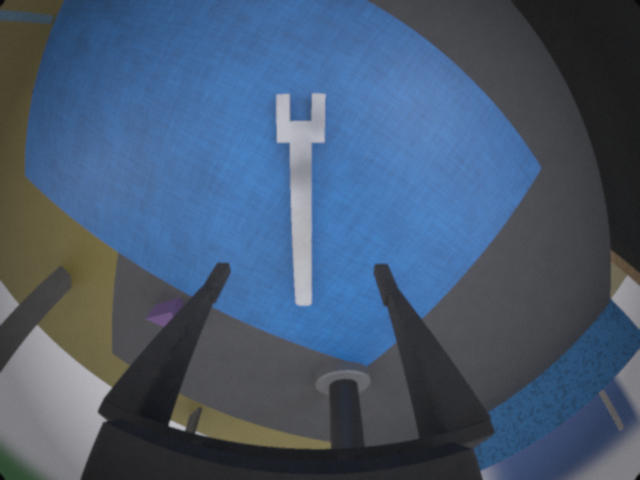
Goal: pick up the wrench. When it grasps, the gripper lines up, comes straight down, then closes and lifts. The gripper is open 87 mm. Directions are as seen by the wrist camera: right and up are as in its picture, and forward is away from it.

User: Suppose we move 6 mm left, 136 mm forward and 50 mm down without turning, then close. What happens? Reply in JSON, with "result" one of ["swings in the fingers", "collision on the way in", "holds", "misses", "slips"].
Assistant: {"result": "swings in the fingers"}

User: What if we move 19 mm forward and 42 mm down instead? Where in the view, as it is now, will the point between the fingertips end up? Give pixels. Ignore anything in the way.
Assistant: (303, 325)

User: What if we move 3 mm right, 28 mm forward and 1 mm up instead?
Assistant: (307, 262)

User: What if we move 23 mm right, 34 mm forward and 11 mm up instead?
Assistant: (336, 248)

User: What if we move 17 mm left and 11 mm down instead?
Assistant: (272, 286)

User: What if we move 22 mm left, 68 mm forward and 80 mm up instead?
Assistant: (282, 169)

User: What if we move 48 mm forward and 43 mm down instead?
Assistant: (305, 314)

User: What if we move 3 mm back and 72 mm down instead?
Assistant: (302, 378)

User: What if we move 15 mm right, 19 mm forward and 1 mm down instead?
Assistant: (325, 266)
